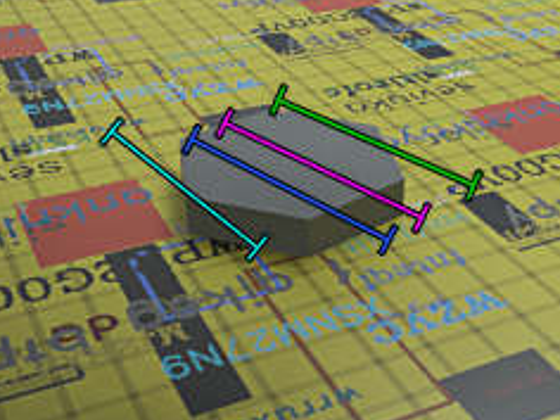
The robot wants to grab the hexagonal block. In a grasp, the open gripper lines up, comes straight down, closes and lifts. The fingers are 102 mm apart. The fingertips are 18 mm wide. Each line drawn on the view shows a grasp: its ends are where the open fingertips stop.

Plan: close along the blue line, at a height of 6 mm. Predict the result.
It's held firmly, and lifts cleanly.
